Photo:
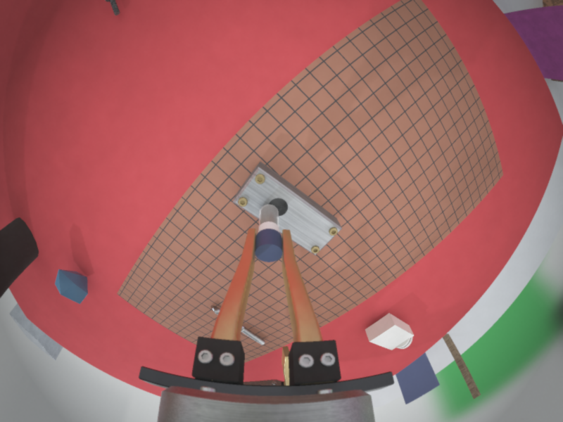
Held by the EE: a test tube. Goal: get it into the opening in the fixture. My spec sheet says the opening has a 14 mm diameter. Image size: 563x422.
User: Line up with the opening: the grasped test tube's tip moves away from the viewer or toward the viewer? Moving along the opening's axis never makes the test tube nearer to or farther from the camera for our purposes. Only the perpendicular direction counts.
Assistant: toward

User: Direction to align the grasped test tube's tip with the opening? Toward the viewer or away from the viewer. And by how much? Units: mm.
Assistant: 2.3 mm toward

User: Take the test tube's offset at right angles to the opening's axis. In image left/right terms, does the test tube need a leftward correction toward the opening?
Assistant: No

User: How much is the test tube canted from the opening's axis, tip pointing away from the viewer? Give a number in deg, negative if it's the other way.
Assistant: -12

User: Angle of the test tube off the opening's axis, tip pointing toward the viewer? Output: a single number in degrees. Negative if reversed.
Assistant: +12

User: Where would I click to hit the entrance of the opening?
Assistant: [278, 207]

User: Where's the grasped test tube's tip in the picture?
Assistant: [268, 211]

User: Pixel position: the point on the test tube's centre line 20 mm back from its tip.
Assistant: [268, 230]

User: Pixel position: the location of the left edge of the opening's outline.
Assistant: [268, 207]

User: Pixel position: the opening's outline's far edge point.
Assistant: [277, 216]

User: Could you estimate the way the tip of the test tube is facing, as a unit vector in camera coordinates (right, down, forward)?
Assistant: [-0.04, -0.61, 0.79]

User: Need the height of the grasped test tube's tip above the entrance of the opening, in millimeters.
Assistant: 1.4

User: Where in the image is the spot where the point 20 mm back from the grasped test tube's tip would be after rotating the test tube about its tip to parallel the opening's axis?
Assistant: [268, 224]

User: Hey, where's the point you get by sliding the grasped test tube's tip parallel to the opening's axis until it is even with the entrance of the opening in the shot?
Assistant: [268, 210]
